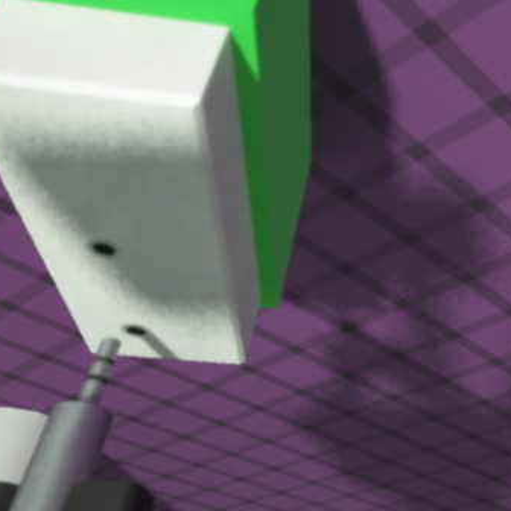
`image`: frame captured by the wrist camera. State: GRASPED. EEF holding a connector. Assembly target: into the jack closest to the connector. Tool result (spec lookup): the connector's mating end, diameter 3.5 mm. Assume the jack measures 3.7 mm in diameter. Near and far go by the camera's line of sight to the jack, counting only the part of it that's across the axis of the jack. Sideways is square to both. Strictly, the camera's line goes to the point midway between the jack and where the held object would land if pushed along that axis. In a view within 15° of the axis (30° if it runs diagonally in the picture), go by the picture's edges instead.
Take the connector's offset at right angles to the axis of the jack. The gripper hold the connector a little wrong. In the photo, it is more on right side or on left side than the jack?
Left side
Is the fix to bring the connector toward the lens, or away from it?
Away from the lens, 6.1 mm.
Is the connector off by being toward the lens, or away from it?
Toward the lens, 6.1 mm.
